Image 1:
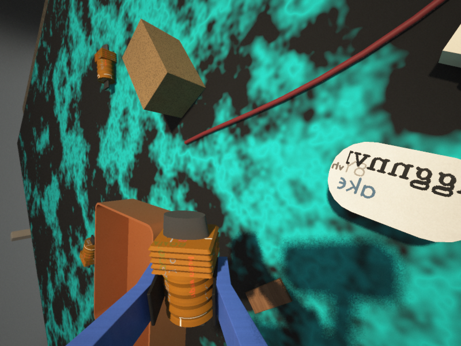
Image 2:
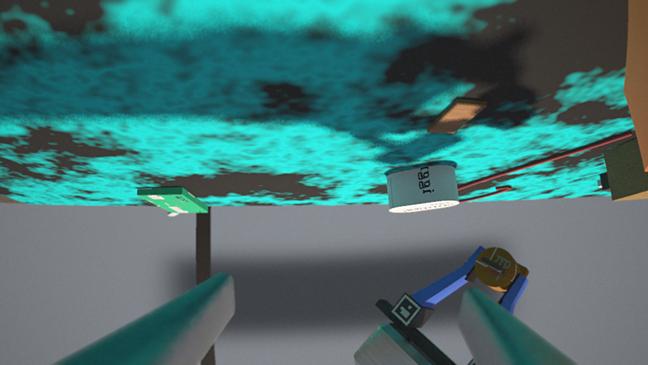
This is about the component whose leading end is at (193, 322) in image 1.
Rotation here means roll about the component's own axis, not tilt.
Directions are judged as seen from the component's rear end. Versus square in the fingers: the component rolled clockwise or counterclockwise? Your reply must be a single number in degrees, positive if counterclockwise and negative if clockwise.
-7
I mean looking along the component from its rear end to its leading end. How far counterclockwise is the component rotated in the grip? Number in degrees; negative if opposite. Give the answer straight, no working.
-7
